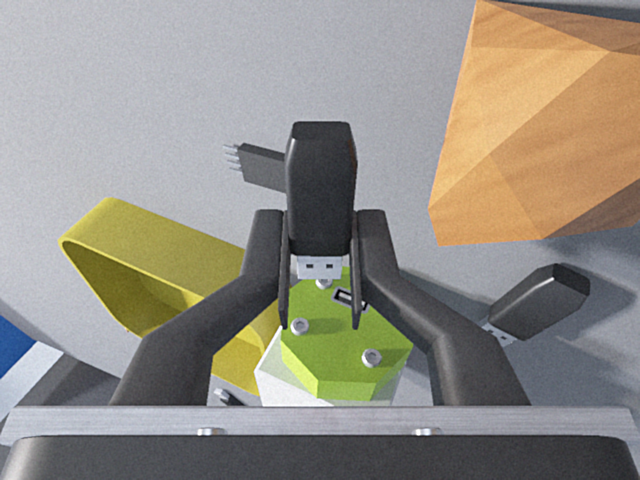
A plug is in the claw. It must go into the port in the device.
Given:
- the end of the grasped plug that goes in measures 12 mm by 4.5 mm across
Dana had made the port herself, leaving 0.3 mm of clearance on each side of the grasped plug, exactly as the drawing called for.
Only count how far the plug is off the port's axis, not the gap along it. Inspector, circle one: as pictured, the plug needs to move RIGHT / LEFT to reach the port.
Right

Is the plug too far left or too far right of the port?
left

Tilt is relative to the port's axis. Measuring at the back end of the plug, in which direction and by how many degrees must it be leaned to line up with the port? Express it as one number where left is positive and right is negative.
-2°

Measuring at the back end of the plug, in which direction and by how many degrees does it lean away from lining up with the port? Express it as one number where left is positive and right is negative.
+2°

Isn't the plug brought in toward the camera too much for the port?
Yes

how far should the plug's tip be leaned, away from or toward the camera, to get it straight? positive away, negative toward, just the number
+4°

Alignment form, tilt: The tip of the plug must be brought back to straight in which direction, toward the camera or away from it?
The tip must be brought back 4° away from the camera.

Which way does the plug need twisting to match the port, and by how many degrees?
Clockwise, 25°

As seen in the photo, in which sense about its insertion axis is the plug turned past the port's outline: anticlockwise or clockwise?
anticlockwise

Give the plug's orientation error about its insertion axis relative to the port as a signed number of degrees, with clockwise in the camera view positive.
-25°
